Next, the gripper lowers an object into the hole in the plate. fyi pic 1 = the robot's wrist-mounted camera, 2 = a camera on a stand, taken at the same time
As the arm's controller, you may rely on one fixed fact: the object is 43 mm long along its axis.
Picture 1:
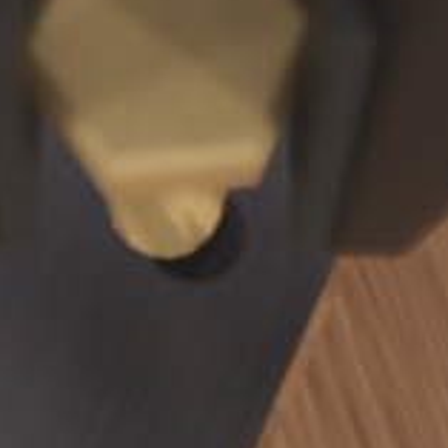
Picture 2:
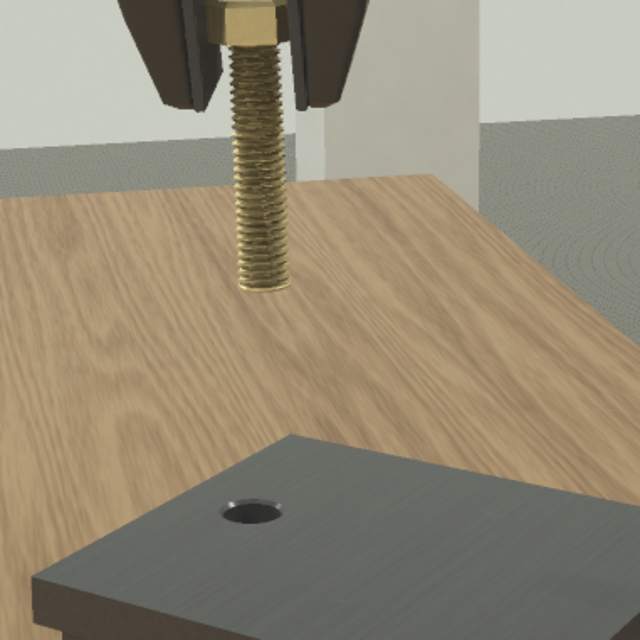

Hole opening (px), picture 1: (194, 233)
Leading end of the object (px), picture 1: (165, 203)
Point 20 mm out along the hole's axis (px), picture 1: (192, 186)
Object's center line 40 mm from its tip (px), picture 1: (169, 51)
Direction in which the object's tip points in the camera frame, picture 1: [-0.13, 0.18, 0.97]
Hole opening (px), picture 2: (252, 511)
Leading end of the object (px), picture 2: (264, 286)
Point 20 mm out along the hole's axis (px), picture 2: (249, 382)
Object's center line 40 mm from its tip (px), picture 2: (253, 17)
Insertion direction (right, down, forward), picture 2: [0.02, 0.98, 0.19]
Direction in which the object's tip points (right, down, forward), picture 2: [0.04, 0.99, 0.16]
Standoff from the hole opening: 0.0335 m
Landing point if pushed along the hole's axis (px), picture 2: (268, 500)
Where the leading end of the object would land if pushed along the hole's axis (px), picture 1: (174, 279)
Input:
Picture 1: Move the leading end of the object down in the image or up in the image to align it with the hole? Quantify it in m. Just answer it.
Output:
Up, 0.0044 m
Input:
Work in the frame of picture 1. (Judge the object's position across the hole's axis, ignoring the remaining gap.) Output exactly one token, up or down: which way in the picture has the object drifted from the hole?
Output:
down
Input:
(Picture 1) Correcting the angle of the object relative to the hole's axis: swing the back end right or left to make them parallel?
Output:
Left
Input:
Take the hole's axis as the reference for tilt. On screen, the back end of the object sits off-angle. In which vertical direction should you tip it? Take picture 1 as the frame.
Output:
Up
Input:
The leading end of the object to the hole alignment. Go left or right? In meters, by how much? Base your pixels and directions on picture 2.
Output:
Left, 0.0025 m
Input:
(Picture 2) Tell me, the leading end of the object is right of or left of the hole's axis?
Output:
Right
